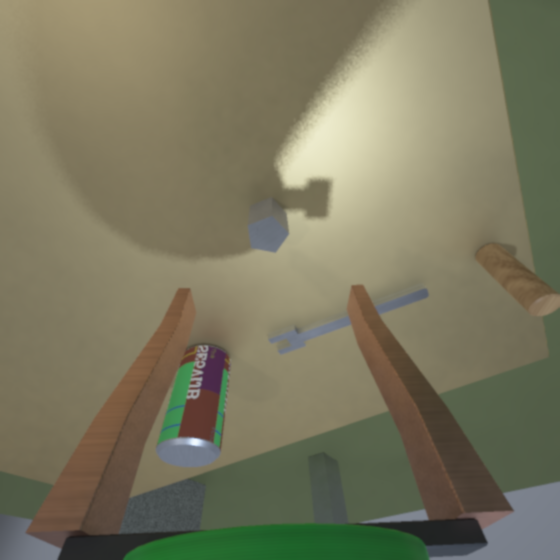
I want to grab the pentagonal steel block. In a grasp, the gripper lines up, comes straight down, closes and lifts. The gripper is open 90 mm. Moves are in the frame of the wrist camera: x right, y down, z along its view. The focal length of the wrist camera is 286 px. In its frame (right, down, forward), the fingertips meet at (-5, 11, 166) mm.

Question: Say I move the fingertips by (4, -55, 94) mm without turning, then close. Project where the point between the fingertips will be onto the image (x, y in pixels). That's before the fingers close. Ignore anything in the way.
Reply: (278, 232)

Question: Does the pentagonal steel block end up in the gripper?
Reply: Yes.
